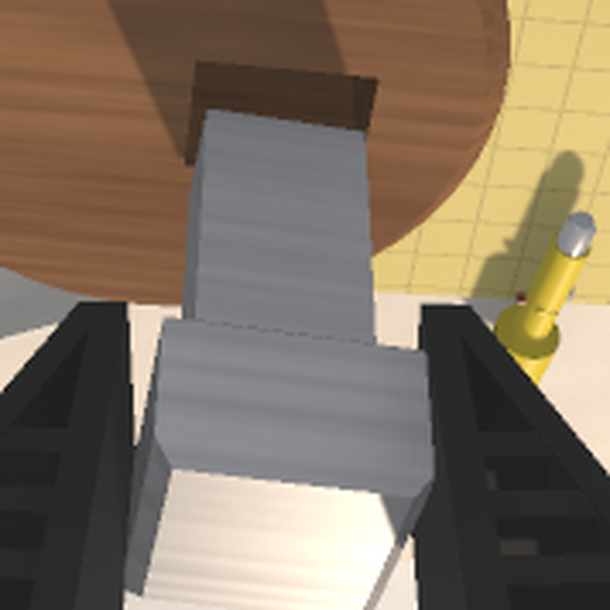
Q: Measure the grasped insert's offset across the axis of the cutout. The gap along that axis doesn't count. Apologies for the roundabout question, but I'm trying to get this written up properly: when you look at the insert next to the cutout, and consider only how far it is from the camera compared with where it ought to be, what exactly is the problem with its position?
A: It's too far from the camera

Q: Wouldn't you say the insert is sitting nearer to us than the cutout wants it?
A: No

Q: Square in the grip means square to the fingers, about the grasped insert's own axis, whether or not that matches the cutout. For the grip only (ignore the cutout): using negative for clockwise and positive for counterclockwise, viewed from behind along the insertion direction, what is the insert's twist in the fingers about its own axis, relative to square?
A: -11°

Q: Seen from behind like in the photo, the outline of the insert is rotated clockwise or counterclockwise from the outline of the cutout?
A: clockwise
